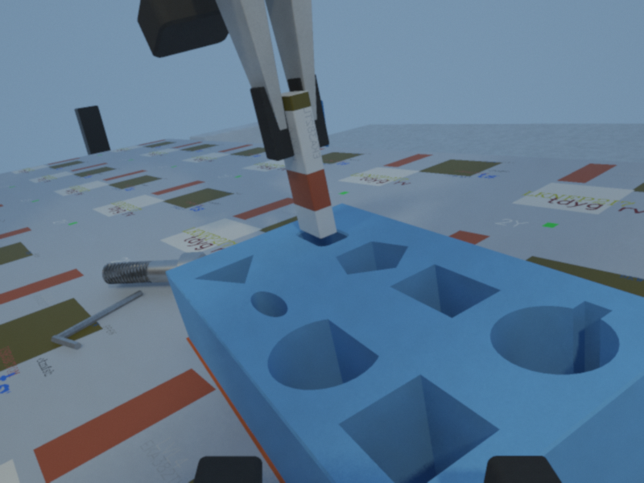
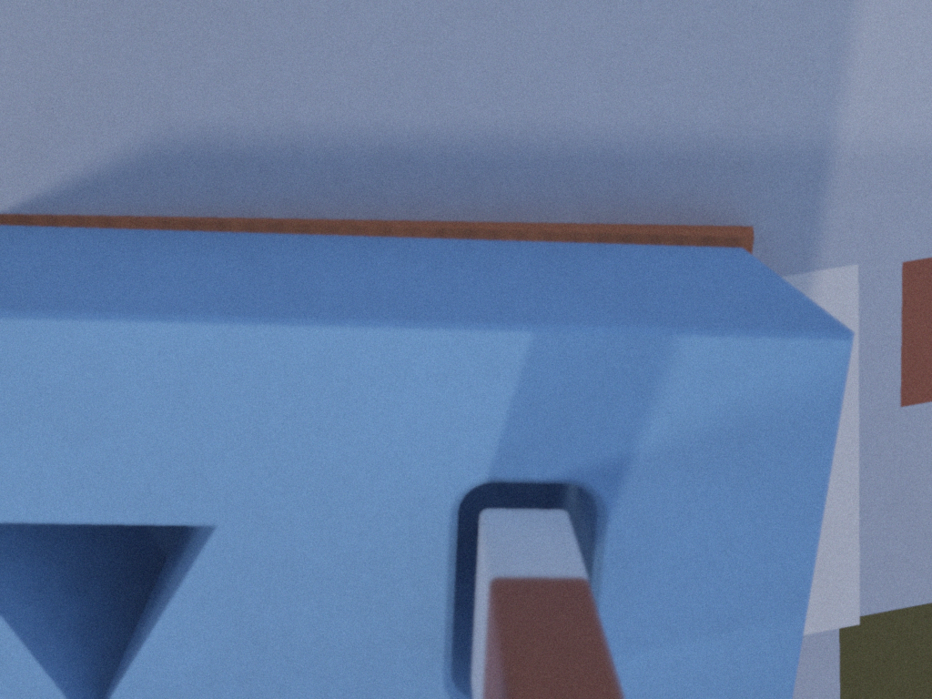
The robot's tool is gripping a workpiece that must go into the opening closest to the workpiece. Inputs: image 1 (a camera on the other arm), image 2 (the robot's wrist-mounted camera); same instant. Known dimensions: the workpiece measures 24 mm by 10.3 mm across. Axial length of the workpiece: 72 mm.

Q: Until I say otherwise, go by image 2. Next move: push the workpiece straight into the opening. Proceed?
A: Yes. It's lined up and straight, so push it straight in.
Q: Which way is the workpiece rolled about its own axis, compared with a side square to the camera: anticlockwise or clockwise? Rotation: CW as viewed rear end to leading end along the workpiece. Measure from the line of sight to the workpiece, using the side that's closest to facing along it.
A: clockwise
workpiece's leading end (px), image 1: [317, 230]
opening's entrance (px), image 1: [321, 234]
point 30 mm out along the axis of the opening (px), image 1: [309, 181]
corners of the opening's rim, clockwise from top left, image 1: [295, 233], [320, 223], [349, 235], [322, 247]
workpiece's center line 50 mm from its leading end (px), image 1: [297, 138]
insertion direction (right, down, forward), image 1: [0.20, 0.91, 0.37]
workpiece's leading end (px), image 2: [518, 599]
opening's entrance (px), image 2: [523, 600]
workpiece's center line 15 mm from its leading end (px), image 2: [532, 678]
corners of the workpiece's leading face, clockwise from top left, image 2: [479, 507], [568, 508], [554, 685], [470, 685]
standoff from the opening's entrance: 2 mm
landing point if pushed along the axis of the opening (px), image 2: [516, 589]
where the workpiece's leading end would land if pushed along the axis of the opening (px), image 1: [318, 234]
